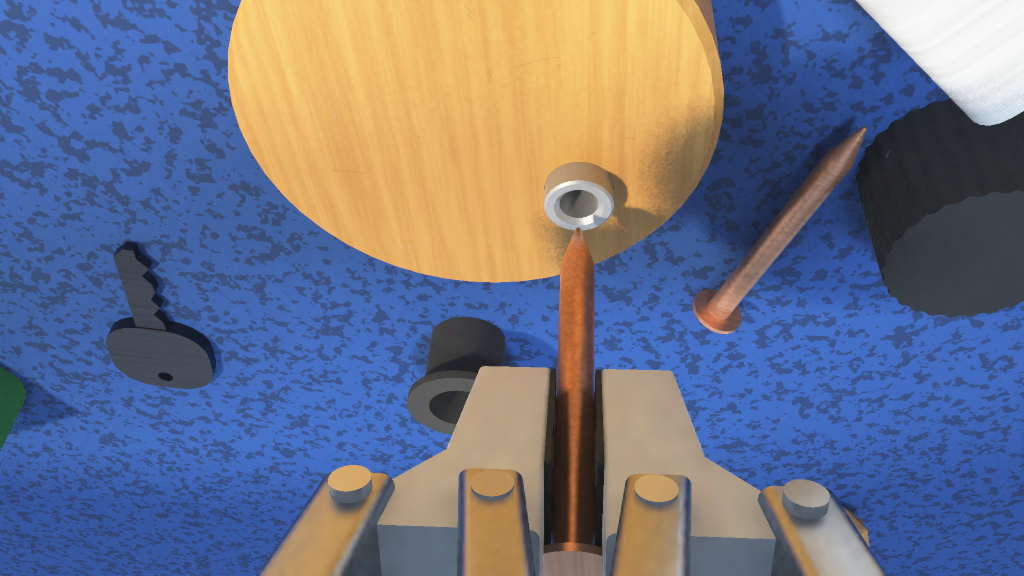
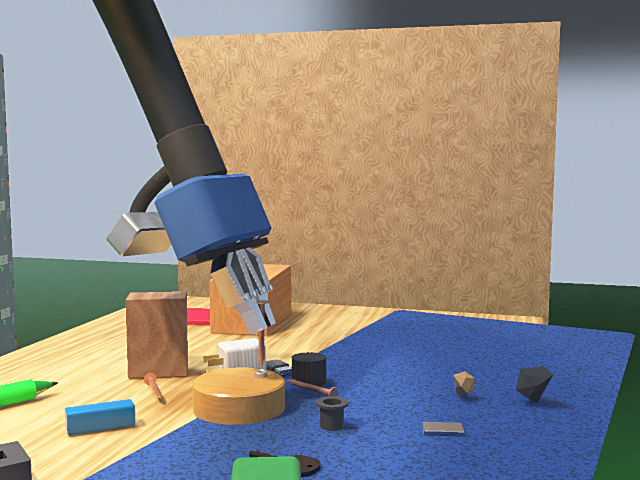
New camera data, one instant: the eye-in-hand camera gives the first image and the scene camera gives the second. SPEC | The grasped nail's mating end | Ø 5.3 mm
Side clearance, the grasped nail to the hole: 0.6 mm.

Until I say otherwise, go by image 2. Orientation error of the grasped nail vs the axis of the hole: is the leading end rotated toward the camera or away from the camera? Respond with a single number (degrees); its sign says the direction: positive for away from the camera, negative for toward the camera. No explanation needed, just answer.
0
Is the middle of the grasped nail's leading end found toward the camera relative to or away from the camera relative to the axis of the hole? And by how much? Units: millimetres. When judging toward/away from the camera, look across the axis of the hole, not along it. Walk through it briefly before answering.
Image 2: leading end at (261, 366), hole at (260, 371)
Image 1: leading end at (578, 228), hole at (578, 207)
Let g be the gap along the axis, d the offset away from image 2's camera, and s the offset to the right in image 2
s ≈ 0.6 mm
In image 2 it looks 3.8 mm out along the axis: 0.96 g + 0.29 d = 3.8
In image 1 it looks 0.0 mm across the axis (right is positive): 0.9 d + 0.44 s = 0.0
Solving: g = 4.0 mm, d = -0.3 mm
=> toward, 0.3 mm
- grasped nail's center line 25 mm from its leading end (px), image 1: (576, 356)
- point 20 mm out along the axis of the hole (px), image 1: (577, 303)
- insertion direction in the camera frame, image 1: [0.06, -0.76, 0.64]
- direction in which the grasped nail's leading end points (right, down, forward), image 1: [0.06, -0.77, 0.64]
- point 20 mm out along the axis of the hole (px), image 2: (260, 348)
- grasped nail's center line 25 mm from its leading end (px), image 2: (261, 337)
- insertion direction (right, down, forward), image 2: [0.00, 0.99, 0.12]
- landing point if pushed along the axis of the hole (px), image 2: (261, 371)
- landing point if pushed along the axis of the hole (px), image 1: (578, 210)
